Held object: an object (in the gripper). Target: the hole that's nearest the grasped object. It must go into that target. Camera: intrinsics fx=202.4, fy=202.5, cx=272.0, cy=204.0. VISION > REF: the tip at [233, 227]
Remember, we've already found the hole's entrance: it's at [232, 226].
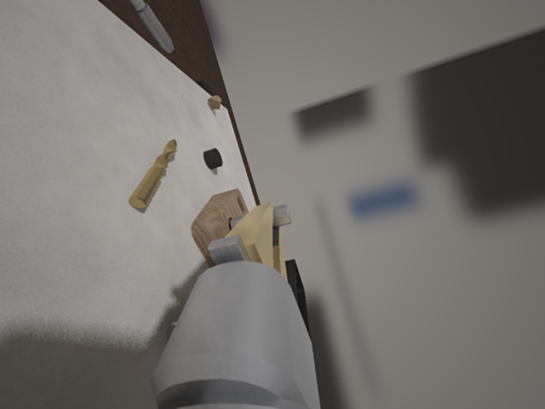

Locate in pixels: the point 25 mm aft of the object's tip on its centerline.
[259, 221]
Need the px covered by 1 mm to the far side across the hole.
0.4
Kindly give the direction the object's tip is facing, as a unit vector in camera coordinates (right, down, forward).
[-0.95, 0.25, 0.16]
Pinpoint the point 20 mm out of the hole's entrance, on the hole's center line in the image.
[252, 221]
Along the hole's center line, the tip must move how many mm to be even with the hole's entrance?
1 mm
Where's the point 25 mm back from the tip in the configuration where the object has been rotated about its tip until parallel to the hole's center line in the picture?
[259, 221]
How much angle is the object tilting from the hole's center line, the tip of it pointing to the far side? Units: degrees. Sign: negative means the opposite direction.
0.0
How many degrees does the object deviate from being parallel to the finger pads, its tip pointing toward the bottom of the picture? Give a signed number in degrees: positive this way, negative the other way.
0.0
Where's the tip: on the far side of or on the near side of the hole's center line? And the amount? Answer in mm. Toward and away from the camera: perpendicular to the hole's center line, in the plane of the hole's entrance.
Unclear from this view: probably between 10 mm to the near side and 1 mm to the far side. I'd look again from closer, or from another side.
